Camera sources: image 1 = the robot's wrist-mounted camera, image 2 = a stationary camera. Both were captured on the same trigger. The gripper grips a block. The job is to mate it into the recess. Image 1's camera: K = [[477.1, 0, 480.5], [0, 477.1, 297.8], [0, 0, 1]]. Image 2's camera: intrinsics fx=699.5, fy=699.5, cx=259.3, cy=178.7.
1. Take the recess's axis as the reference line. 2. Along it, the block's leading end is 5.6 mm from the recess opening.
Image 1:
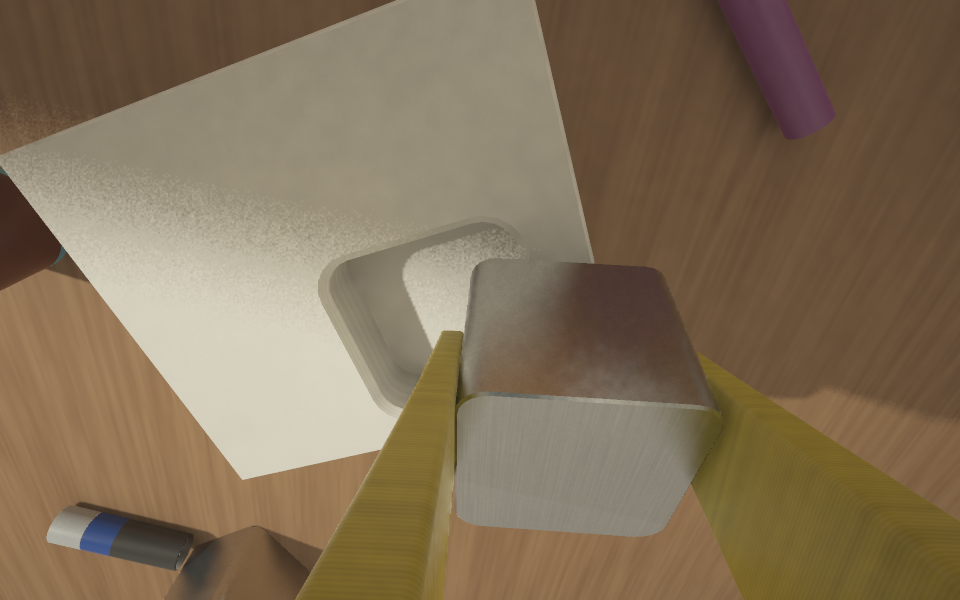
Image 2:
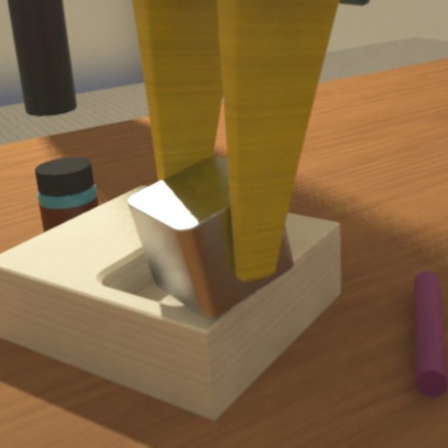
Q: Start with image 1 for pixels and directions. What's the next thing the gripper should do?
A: Tilt the block's back end 11° nearer to the camera, pivoting on its leading end. Twist it 20° anticlockwise, as seen from its back end. Shift the block 26.5 mm to the left and 2.5 mm further from the camera. Then guide it straight in.

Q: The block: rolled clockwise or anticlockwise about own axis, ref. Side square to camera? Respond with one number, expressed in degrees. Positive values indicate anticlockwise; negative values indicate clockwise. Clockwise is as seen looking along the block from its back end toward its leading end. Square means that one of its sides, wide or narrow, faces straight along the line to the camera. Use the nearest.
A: -12

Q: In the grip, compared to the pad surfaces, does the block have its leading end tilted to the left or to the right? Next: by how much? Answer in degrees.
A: 1° right
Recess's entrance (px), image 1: (442, 330)
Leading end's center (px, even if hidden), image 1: (557, 334)
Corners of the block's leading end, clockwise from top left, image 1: (473, 257), (669, 268), (625, 396), (469, 386)
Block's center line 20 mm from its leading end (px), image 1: (565, 406)
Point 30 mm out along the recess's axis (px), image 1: (426, 417)
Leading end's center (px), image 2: (223, 273)
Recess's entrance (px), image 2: (176, 266)
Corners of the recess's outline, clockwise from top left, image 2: (92, 279), (168, 234), (257, 254), (187, 307)
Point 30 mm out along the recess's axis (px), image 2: (169, 194)
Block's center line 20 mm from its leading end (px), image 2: (209, 226)
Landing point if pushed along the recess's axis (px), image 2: (224, 287)
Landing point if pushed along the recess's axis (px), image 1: (555, 321)
